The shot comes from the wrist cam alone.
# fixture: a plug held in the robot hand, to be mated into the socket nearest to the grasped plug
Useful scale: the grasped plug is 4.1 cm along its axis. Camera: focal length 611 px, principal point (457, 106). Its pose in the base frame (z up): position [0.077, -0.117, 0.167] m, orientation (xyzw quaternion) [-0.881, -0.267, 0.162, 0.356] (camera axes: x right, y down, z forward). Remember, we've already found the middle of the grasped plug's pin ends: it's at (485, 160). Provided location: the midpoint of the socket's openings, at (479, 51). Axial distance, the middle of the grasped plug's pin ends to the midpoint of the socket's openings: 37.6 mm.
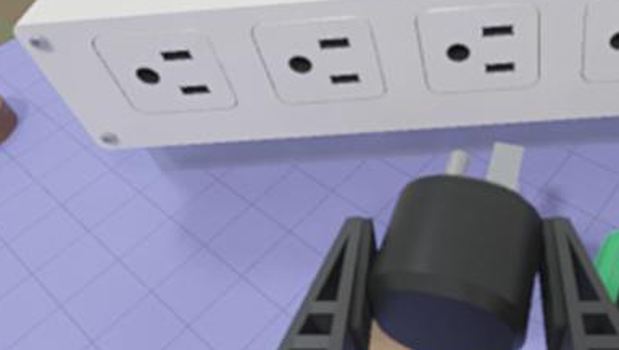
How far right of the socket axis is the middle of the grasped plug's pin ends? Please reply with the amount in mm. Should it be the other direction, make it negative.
+0.3

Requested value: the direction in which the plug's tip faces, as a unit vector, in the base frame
[-0.39, 0.92, -0.01]

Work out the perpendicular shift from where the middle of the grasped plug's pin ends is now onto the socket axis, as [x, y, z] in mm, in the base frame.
[-0.2, -0.1, 1.2]

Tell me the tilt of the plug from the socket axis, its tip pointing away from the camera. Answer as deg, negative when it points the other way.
0

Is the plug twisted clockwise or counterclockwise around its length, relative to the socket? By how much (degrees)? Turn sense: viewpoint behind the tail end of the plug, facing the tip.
5° clockwise

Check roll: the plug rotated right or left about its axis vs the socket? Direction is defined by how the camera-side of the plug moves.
Right

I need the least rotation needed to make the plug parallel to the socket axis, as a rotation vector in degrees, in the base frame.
[0, 0, 13]

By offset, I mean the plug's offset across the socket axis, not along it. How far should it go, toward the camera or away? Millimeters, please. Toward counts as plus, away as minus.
+1.2 mm

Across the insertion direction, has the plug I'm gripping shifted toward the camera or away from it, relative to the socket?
It has shifted away from the camera.

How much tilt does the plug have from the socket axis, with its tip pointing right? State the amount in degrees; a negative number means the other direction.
+13

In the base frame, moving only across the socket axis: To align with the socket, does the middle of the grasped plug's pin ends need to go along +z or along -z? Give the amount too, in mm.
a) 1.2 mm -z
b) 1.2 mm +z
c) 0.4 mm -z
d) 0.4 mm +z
b
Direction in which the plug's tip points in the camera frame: [0.23, -0.69, 0.69]
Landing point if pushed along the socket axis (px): (481, 54)
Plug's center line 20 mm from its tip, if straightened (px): (488, 235)
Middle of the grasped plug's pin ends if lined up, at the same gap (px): (484, 156)
